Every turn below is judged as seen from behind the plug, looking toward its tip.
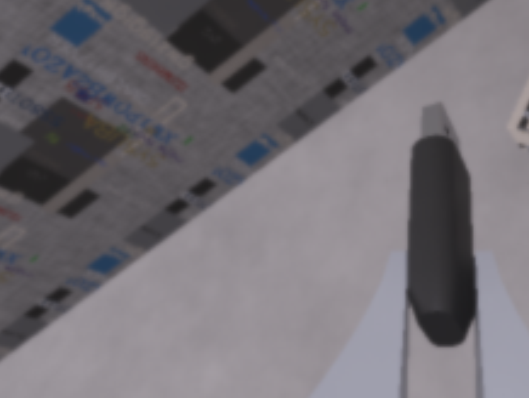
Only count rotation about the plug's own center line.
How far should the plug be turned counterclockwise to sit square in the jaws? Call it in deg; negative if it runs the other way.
-20
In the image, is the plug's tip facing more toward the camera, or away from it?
Away
